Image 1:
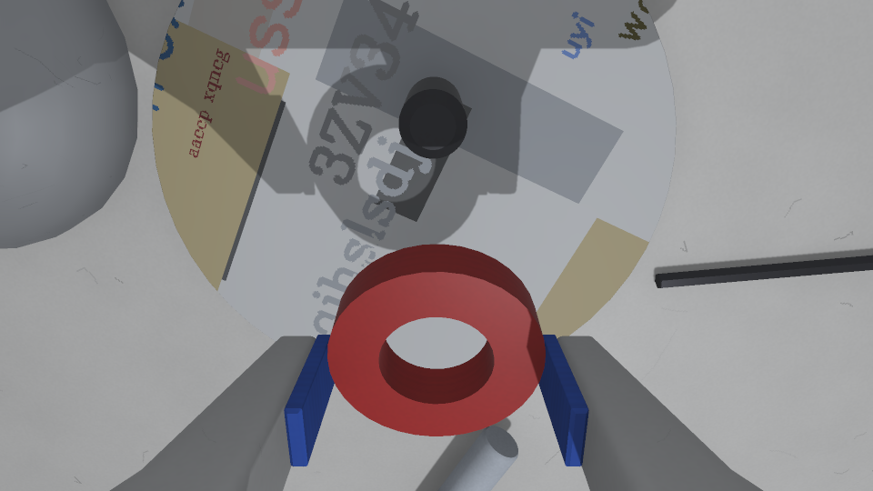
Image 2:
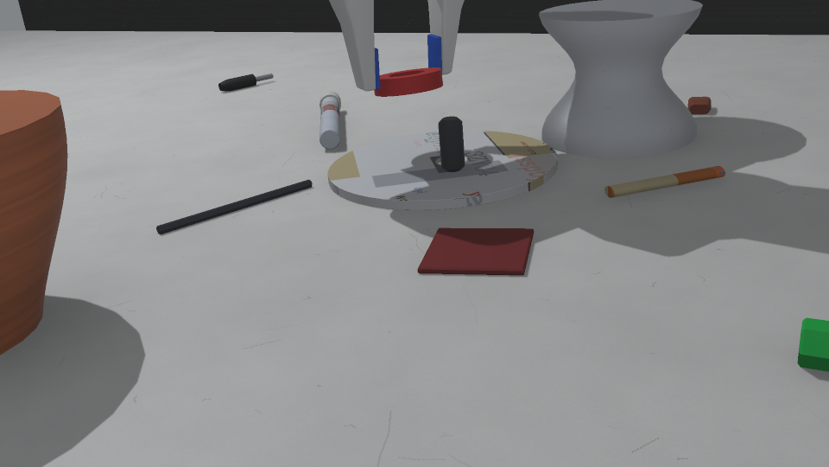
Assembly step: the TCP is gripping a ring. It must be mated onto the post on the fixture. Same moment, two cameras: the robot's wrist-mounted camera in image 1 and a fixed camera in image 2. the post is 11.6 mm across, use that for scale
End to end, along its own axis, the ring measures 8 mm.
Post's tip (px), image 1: (432, 127)
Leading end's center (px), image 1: (436, 329)
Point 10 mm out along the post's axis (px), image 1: (432, 139)
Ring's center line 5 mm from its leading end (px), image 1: (436, 348)
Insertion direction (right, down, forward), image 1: [0.00, -0.41, 0.91]
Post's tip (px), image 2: (449, 118)
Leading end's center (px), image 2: (409, 90)
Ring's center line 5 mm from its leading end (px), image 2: (407, 80)
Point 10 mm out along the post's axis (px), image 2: (448, 97)
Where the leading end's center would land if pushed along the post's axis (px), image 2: (410, 108)
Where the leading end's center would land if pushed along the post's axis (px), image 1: (436, 302)
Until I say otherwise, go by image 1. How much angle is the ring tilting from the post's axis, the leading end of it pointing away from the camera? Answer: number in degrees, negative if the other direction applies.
-6
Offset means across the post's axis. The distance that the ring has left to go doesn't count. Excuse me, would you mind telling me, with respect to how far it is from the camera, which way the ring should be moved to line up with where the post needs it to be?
Nearer the camera
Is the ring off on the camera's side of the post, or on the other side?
the other side
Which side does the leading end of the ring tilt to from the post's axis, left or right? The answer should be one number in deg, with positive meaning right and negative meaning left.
0
